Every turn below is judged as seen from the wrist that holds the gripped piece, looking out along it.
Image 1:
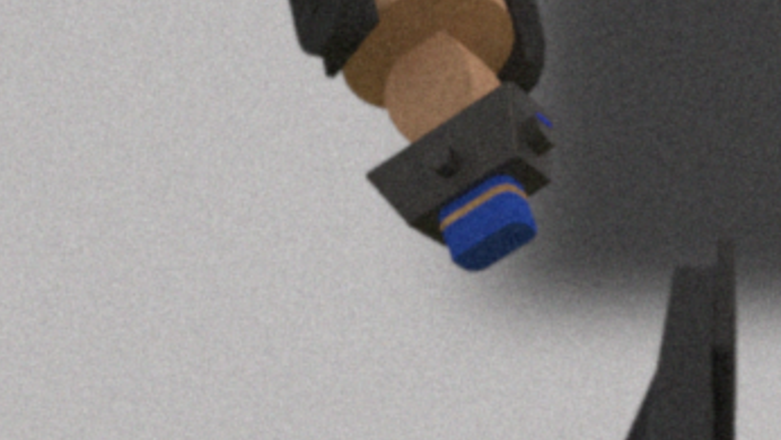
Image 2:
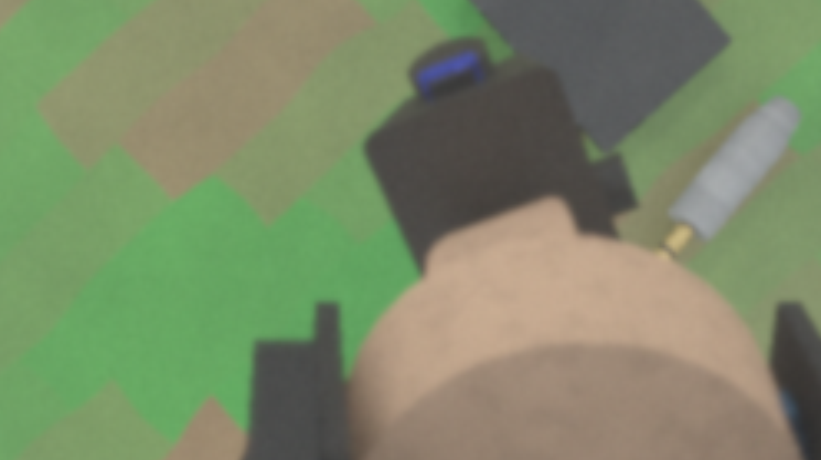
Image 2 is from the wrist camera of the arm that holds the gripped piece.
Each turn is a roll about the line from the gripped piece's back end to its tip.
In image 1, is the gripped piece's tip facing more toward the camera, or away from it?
Toward
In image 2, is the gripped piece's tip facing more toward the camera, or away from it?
Away
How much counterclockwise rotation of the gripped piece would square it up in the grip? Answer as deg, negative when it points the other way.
-23.9
